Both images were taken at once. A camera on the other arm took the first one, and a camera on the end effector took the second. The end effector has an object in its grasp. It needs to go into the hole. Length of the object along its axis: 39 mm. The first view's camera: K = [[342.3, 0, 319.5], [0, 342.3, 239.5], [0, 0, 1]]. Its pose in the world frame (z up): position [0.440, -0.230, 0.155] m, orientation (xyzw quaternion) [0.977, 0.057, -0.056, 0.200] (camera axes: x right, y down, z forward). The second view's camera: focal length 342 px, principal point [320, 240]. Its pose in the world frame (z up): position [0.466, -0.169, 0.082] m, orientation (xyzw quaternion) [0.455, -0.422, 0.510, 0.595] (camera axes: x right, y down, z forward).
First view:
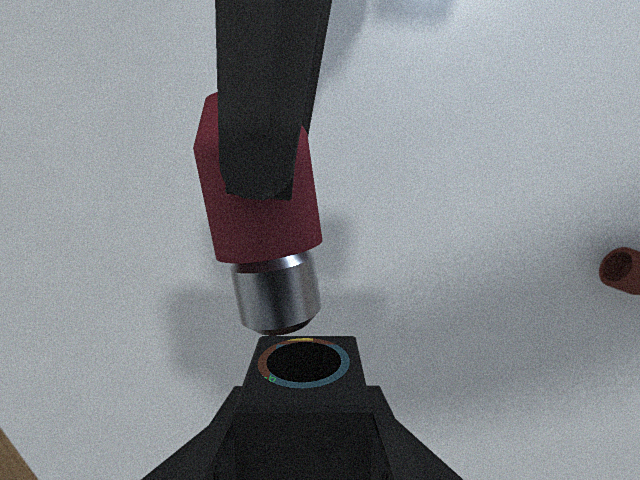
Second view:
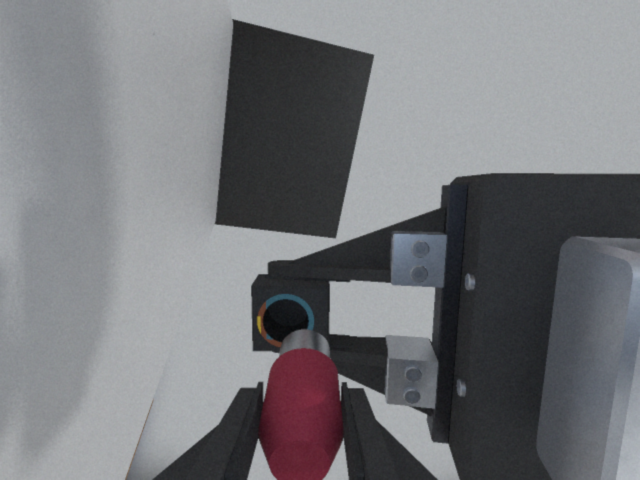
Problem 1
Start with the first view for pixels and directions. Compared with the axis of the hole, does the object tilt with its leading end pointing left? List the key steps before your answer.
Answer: Leading end at [283, 322]
20 mm back along its center line: [264, 213]
If it were straight, that would be at [280, 212]
The difference has a component of 16.2 px left
At about 5.91 px/mm, that's 16.2 / 5.91 = 2.7 mm
Its back end leans asin(2.7 / 20) = 8° that way, so its leading end points right
=> No
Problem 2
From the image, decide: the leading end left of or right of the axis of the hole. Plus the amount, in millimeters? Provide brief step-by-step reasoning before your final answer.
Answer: Leading end at [283, 322], hole at [304, 360]
Gap along the axis ≈ 11.7 mm
Pushed straight in, it lands at [284, 379]
Its miss has a component of 19.7 px left
Scale that way ≈ 5.06 px/mm
Offset = 19.7 / 5.06 = 3.9 mm
=> Left, 3.9 mm
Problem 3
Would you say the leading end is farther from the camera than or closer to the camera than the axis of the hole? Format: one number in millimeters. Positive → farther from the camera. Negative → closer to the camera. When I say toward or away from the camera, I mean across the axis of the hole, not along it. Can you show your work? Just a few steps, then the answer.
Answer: The first view: leading end at [283, 322], hole at [304, 360]
The second view: leading end at [305, 346], hole at [285, 321]
Let g be the gap along the axis, d the offset away from the first view's camera, and s the offset to the right in the first view
s ≈ -3.9 mm
In the first view it looks 6.7 mm out along the axis: 0.86 g + 0.51 d + 0.02 s = 6.7
In the second view it looks 7.4 mm across the axis (right is positive): -0.96 d - 0.29 s = 7.4
Solving: g = 11.8 mm, d = -6.5 mm
=> -6.5
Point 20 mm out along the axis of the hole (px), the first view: [302, 267]
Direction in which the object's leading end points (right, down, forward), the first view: [0.14, 0.97, 0.20]
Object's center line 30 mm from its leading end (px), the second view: [301, 427]
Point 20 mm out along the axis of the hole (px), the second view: [279, 349]
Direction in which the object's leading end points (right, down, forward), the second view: [-0.01, -0.29, 0.96]
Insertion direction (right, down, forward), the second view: [-0.01, -0.16, 0.99]
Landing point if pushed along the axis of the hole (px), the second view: [306, 330]
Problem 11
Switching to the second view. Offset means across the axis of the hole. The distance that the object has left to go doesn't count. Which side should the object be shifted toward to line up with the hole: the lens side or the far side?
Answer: the lens side
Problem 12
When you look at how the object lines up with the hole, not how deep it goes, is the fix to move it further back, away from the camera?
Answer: No
